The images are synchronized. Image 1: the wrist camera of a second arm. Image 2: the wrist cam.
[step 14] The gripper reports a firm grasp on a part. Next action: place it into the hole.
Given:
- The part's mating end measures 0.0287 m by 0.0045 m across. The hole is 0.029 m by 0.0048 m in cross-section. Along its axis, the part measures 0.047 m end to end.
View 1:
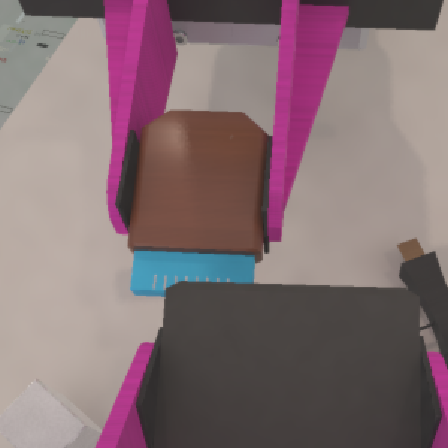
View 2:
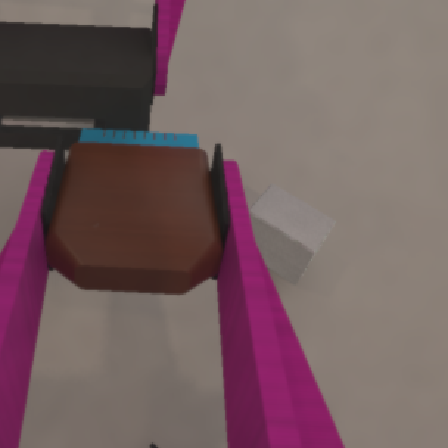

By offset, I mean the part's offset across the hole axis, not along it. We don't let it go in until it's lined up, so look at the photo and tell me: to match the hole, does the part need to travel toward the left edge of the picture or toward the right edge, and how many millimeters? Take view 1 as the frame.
Toward the right edge, 22.6 mm

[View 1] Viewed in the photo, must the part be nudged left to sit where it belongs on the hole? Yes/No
No

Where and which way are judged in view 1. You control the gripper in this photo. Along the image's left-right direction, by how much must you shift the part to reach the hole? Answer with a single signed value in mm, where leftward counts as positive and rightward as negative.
-22.6 mm

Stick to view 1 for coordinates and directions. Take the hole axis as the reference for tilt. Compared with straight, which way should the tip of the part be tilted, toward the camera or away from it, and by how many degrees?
Away from the camera, 1.6°

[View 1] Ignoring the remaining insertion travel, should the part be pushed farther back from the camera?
No.

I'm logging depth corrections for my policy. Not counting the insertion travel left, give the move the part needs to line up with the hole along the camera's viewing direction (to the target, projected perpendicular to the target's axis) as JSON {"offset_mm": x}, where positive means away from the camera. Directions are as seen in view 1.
{"offset_mm": -4.6}

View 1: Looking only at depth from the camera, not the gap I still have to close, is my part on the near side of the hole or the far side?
It's on the far side.
